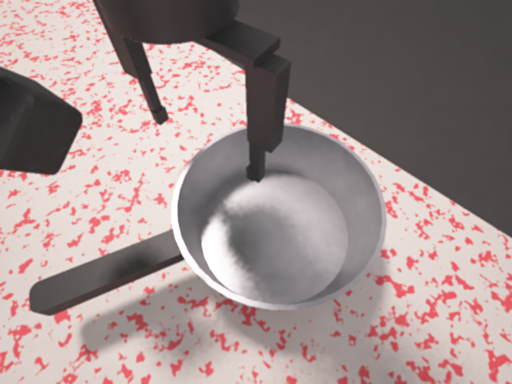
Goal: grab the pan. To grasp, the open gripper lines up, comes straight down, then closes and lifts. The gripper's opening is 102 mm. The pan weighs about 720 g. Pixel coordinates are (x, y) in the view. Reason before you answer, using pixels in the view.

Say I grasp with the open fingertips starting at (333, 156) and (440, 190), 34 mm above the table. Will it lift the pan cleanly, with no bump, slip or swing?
Way in: a finger hits the pan at (337, 141).
Answer: No
